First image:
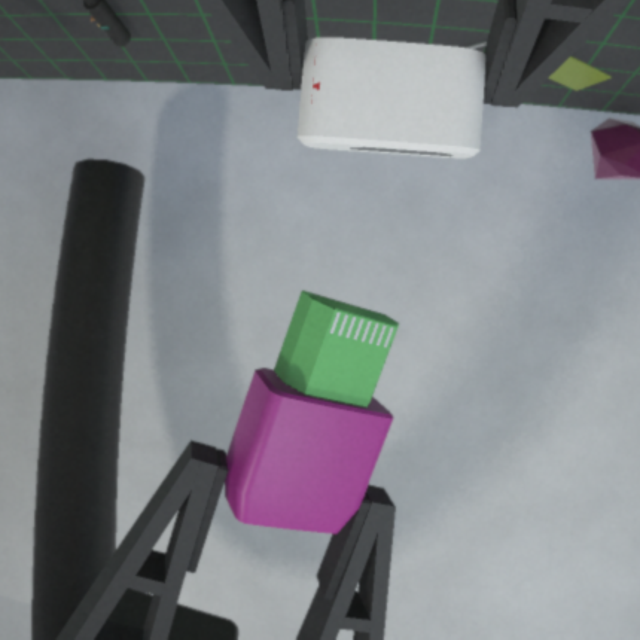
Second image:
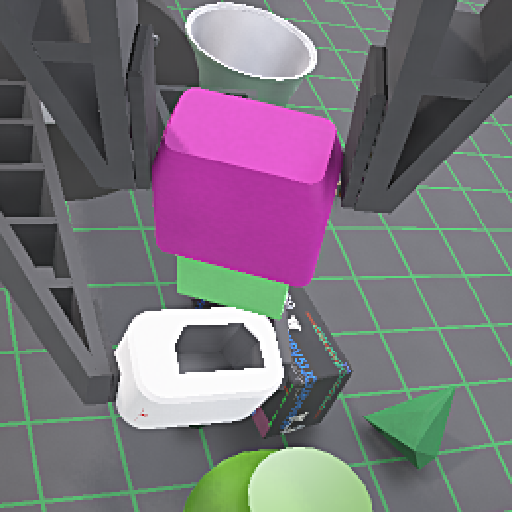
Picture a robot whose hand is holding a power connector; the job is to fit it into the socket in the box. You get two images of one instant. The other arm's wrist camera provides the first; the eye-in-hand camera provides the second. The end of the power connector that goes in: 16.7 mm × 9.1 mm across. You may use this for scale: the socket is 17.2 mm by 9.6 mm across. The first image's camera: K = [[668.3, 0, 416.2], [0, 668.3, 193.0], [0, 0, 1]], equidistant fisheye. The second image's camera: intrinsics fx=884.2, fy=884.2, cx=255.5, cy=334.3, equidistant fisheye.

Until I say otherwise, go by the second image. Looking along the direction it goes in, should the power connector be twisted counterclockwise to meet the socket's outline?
Yes.

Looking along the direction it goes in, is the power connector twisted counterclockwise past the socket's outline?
No.

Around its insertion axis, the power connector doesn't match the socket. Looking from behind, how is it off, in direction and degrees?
Clockwise by 27°

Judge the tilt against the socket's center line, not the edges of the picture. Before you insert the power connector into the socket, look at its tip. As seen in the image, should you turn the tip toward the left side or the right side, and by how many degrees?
The left side, 16 degrees

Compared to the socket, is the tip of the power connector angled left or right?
Right.

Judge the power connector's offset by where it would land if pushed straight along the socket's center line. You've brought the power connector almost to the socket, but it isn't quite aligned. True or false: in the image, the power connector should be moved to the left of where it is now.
False

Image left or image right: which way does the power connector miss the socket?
Image left

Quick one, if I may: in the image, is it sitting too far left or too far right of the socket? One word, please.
left
